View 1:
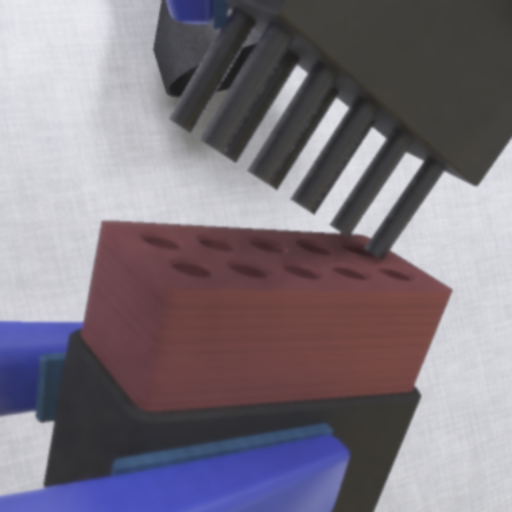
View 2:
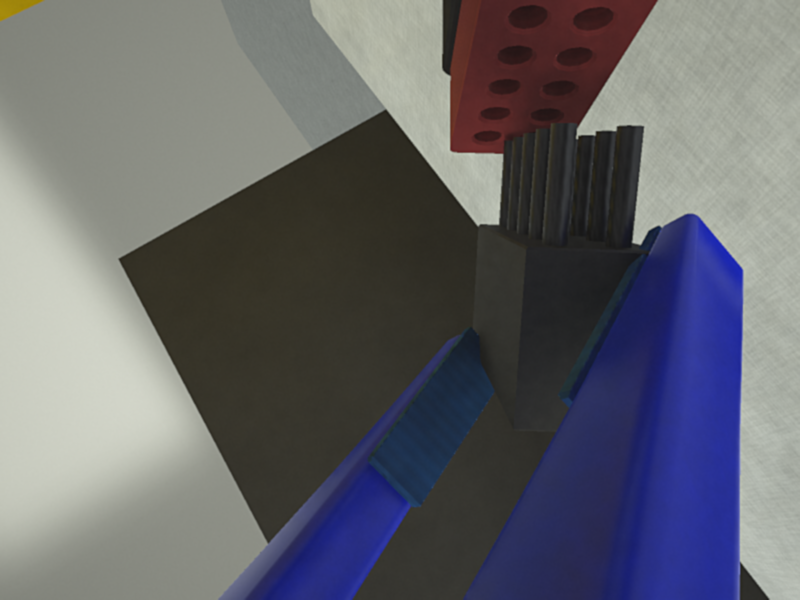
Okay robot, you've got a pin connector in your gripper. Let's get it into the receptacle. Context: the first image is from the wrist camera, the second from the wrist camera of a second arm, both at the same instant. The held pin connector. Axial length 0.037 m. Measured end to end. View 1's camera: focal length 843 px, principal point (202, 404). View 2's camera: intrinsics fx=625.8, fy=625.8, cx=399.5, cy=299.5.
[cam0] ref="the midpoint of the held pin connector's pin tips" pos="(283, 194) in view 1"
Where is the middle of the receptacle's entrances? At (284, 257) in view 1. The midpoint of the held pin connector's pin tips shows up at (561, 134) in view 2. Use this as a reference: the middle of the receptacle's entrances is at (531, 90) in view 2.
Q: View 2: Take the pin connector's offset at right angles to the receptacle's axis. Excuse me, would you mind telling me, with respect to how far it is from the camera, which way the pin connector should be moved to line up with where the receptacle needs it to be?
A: Nearer the camera
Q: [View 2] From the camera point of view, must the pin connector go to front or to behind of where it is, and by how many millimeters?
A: To front, 2 mm
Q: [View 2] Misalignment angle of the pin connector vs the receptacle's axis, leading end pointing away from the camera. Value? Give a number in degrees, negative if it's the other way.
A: -21.2
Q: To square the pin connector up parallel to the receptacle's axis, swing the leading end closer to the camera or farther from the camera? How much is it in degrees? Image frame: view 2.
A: Farther, 21.2 deg
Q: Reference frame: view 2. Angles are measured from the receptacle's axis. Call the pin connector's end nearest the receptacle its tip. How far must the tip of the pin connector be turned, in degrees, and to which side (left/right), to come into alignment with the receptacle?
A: 5.8 degrees, left
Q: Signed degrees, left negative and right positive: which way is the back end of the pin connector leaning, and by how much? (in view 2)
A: -5.8°
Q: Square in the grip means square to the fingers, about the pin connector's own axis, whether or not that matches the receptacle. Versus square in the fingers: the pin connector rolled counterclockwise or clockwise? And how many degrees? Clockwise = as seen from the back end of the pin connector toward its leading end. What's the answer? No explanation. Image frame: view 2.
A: Counterclockwise, 34.4 deg
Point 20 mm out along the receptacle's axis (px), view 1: (331, 98)
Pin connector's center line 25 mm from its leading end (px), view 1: (398, 16)
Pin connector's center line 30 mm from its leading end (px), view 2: (546, 335)
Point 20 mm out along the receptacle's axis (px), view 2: (534, 220)
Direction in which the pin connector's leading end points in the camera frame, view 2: [0.03, -0.98, -0.19]
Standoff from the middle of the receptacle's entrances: 0.7 cm
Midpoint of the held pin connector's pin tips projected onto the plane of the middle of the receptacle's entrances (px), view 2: (560, 92)
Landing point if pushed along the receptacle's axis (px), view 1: (269, 244)
